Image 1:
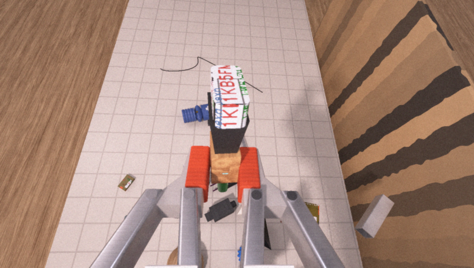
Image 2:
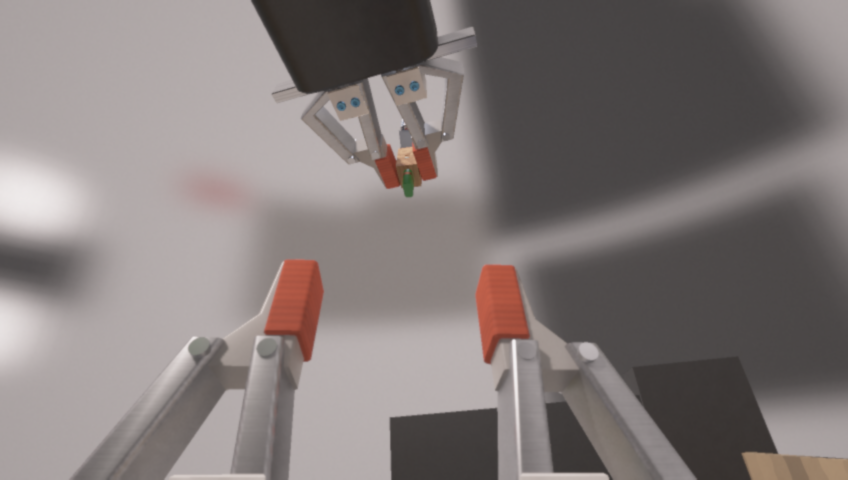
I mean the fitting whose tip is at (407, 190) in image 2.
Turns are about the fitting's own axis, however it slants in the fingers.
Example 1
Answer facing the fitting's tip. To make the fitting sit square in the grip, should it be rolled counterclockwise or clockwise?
counterclockwise

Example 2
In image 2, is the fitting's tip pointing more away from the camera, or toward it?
toward

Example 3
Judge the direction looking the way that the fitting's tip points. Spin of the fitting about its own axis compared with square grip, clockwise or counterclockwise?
counterclockwise
